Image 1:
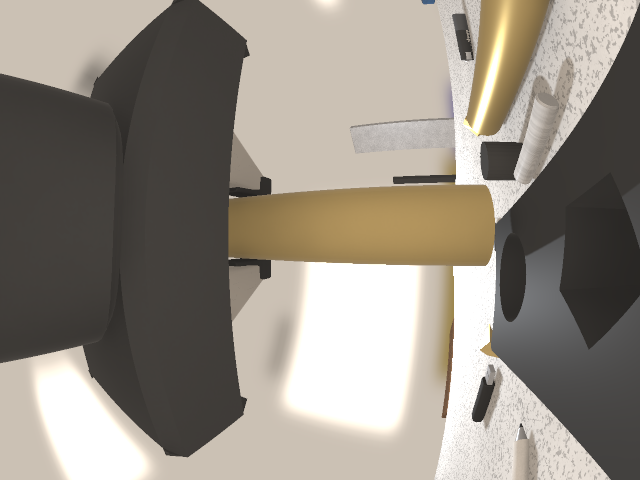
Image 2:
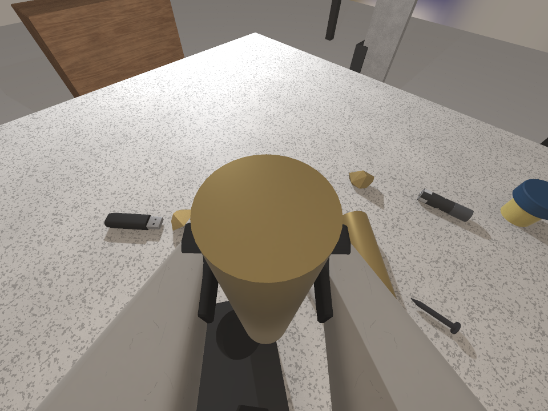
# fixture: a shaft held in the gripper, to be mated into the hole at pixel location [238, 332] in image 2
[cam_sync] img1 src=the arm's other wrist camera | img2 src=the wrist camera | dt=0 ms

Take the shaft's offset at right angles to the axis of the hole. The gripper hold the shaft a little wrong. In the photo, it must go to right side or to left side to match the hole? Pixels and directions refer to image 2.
Left side

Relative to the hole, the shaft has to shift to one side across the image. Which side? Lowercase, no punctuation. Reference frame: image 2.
left

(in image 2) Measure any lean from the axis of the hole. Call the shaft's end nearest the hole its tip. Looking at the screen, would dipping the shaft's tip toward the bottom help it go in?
Yes

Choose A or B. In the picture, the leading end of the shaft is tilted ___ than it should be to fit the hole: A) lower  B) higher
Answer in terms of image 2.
B

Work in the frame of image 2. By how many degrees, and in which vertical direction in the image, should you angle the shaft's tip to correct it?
1.5° down

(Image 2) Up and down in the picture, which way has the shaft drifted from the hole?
Up
